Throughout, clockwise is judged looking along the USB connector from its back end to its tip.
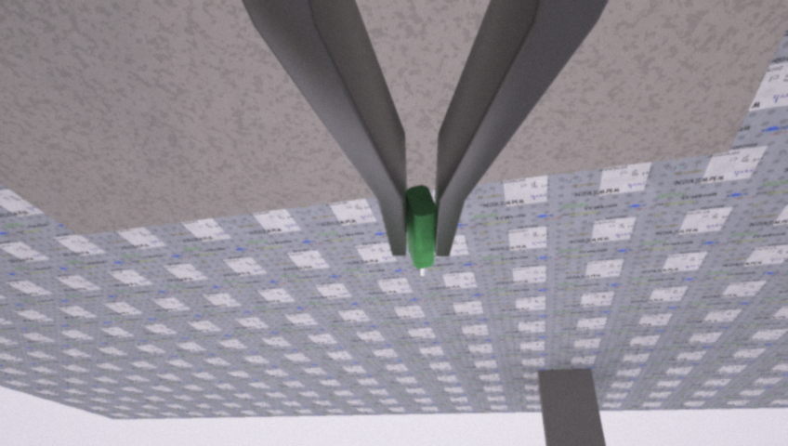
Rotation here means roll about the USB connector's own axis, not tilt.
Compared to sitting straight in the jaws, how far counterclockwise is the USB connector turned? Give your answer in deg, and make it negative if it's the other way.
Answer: 17.2
